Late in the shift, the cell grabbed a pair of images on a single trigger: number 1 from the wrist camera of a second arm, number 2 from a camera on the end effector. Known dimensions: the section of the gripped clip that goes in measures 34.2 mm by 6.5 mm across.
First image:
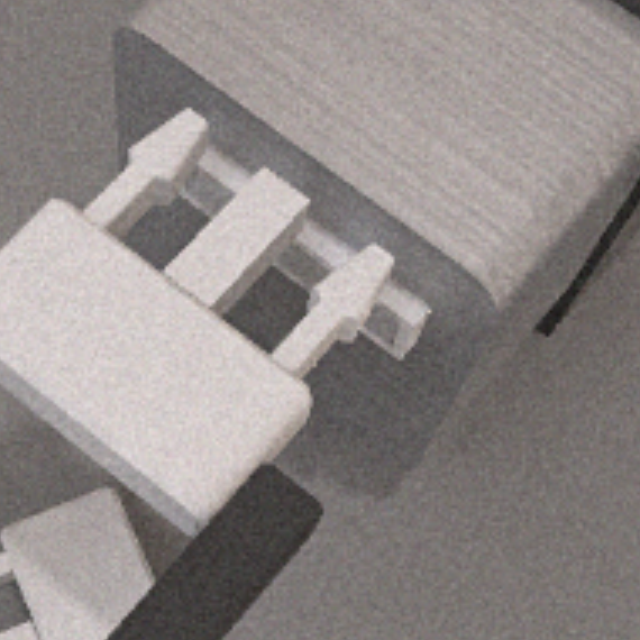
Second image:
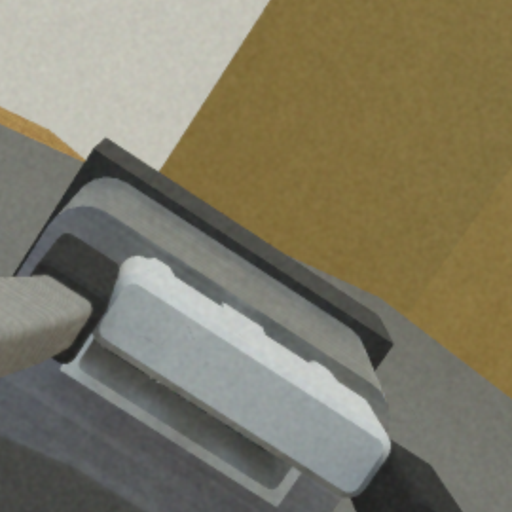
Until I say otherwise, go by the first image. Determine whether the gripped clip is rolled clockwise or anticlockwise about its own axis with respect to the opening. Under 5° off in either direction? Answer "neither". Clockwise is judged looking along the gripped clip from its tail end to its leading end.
neither
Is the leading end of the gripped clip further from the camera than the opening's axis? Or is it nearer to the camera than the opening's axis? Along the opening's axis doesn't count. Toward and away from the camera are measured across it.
nearer
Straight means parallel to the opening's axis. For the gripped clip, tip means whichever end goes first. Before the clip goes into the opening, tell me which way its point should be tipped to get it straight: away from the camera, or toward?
Toward
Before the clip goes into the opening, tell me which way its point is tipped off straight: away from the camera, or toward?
Away
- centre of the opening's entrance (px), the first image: (287, 254)
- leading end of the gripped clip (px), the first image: (285, 196)
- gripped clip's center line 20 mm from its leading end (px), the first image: (176, 312)
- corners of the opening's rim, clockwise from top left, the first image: (182, 160), (401, 324), (391, 347), (181, 189)
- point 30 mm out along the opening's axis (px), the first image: (131, 424)
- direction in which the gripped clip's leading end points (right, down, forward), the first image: [0.64, -0.72, 0.26]
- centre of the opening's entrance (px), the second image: (188, 410)
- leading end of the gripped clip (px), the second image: (230, 332)
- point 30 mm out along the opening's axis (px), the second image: (181, 474)
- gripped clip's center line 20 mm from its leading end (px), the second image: (235, 359)
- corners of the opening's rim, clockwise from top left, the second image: (101, 327), (300, 454), (273, 492), (75, 366)
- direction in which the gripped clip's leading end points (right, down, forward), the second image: [0.00, -0.16, 0.99]
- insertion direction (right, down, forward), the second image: [0.03, -0.21, 0.98]
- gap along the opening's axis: 0.4 mm
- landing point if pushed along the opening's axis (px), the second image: (230, 332)
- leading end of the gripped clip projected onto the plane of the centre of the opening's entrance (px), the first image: (287, 194)
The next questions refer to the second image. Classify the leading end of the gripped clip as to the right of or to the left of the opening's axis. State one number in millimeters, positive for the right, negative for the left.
+6.0
